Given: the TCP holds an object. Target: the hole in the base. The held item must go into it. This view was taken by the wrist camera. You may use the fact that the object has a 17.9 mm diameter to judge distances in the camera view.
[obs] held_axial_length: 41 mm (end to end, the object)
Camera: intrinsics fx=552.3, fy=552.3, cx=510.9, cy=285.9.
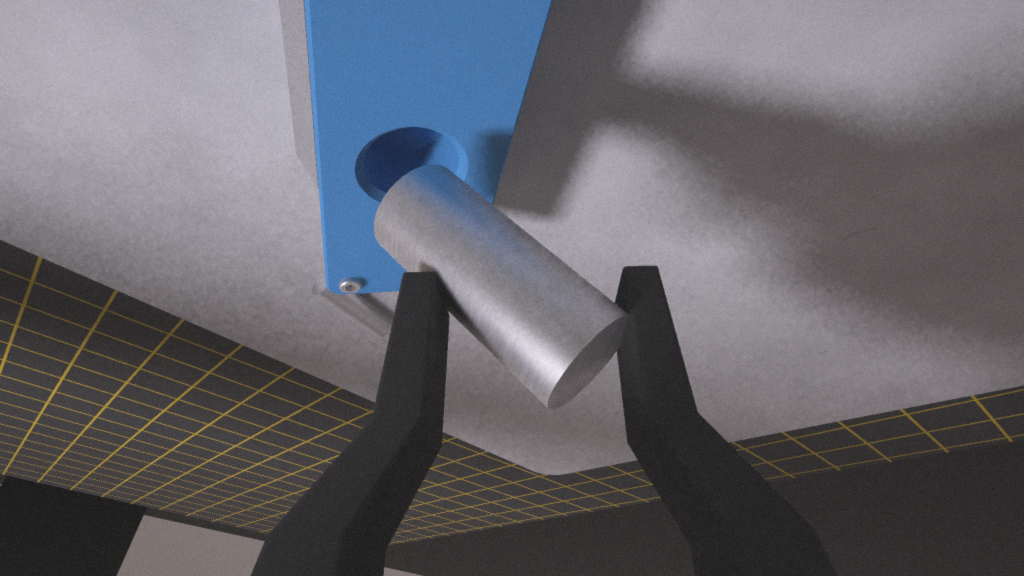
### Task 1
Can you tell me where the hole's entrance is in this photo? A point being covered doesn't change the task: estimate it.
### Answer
(413, 170)
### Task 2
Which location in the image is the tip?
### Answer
(416, 209)
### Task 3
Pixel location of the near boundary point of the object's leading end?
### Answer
(409, 172)
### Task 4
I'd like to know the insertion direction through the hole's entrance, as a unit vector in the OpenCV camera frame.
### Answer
[-0.21, -0.83, 0.52]
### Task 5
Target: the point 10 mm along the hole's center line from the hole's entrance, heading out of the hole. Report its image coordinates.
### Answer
(419, 210)
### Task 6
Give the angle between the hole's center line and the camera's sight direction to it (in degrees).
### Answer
45°
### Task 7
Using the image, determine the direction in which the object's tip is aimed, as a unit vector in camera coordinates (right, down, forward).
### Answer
[-0.69, -0.60, 0.41]
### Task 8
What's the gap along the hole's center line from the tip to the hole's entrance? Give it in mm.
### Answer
11.8 mm
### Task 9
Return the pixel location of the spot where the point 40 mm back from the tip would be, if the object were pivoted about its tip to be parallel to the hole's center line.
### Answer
(452, 428)
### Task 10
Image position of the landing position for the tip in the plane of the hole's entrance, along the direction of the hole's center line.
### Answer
(409, 161)
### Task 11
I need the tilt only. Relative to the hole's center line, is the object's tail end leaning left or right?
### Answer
right
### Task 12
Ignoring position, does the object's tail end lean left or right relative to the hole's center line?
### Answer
right
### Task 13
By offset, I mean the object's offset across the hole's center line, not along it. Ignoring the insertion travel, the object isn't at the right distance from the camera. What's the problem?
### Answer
It's too close to the camera.
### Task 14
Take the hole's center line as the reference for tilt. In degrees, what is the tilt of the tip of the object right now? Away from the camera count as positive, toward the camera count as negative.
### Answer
+3°
